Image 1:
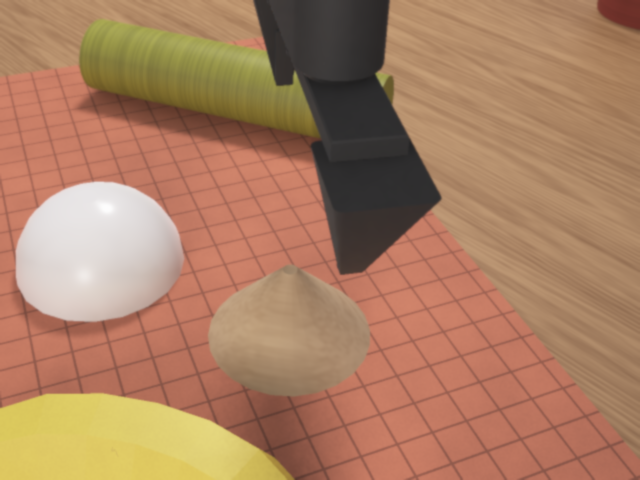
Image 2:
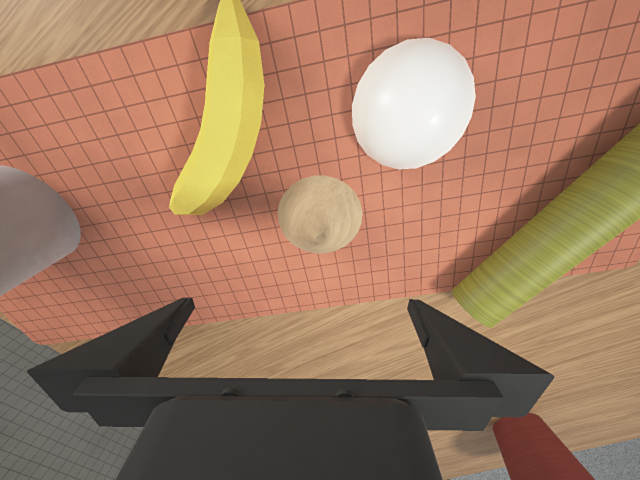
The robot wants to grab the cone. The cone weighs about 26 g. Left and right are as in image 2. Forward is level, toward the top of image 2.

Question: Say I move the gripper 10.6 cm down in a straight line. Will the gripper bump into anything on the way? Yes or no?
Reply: Yes
